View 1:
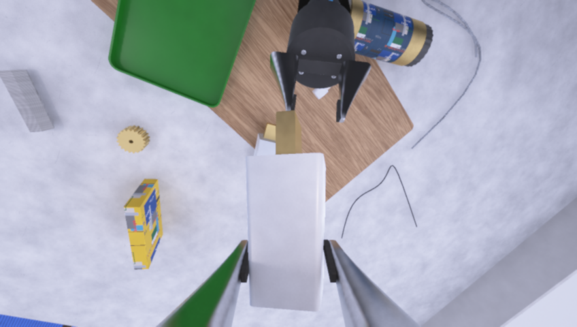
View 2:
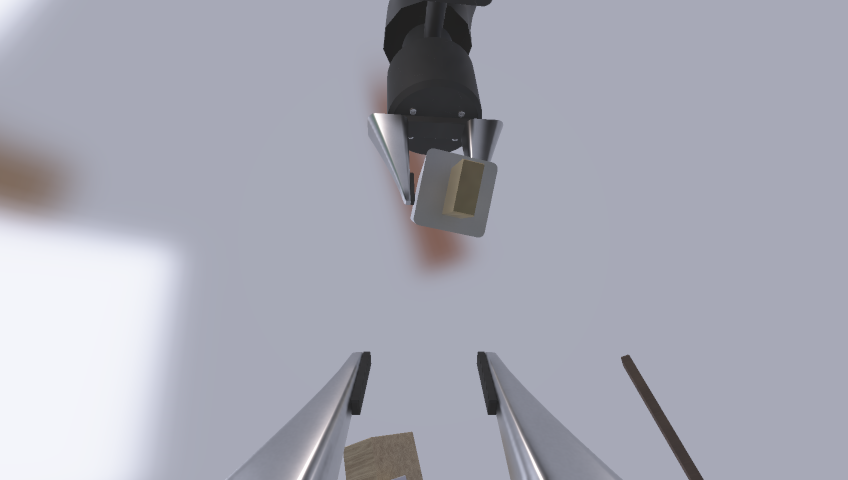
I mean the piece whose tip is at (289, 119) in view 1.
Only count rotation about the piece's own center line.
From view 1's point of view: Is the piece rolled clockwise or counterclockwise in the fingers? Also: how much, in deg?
11 degrees counterclockwise
